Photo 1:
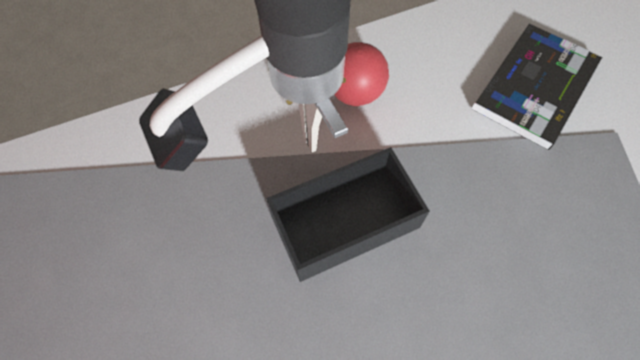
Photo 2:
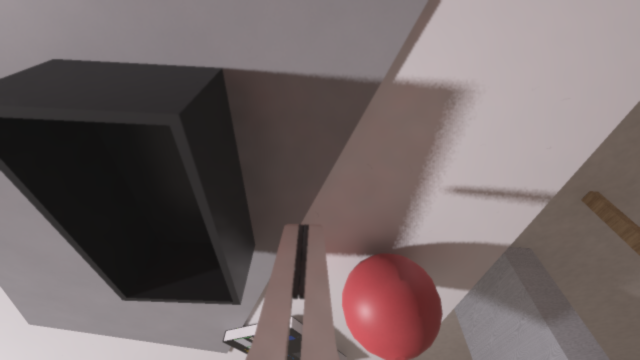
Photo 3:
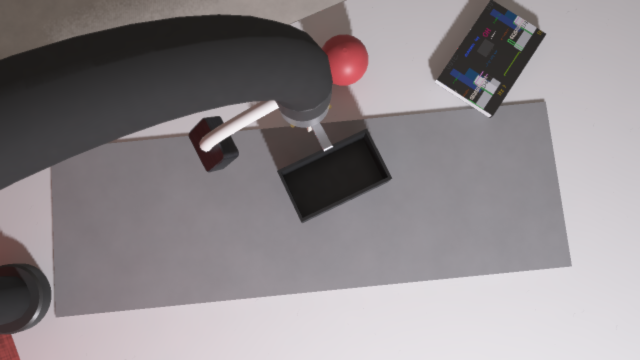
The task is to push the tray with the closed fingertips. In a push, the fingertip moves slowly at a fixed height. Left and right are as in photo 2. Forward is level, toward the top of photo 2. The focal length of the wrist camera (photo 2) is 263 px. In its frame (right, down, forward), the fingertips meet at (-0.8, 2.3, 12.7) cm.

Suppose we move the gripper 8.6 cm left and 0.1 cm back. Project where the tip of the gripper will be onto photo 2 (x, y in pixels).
(128, 225)

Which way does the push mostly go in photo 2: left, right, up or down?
left

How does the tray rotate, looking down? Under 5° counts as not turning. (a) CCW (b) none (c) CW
b
